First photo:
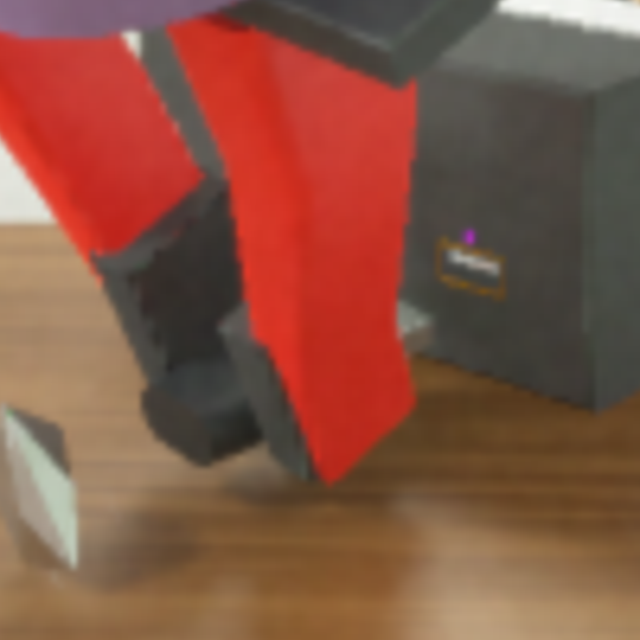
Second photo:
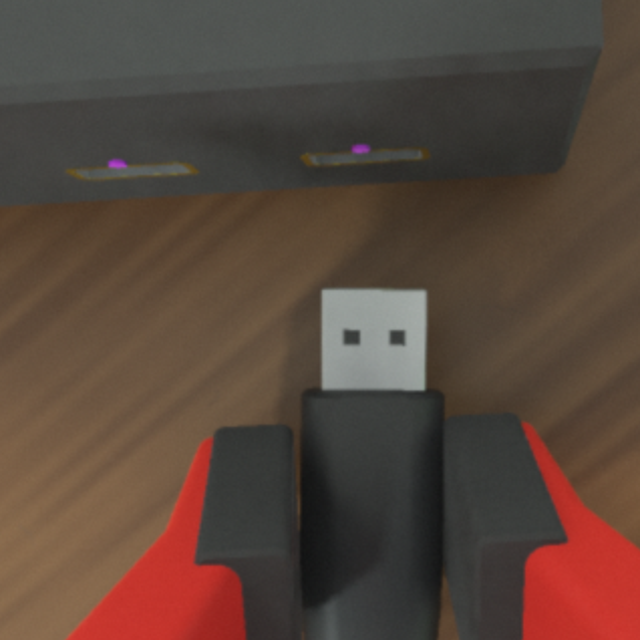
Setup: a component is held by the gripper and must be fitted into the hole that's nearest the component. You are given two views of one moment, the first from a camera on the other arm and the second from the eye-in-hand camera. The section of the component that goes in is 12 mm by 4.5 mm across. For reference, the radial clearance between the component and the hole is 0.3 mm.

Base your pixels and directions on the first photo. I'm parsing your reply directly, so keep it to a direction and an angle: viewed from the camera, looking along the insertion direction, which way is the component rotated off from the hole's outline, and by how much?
clockwise 9°

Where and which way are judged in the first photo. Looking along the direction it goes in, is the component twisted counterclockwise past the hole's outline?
No.

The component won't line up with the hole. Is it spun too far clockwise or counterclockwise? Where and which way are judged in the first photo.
It's spun 9° too far clockwise.

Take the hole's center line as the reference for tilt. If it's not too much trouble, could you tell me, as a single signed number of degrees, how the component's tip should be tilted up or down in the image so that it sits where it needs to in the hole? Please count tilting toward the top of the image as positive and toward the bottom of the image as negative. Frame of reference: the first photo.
-2°

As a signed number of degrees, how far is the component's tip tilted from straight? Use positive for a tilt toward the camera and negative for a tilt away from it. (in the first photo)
+6°

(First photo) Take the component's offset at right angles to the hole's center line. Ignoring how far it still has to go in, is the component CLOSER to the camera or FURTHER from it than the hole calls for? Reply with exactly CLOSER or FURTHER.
FURTHER

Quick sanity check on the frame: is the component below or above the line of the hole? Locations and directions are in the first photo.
Below
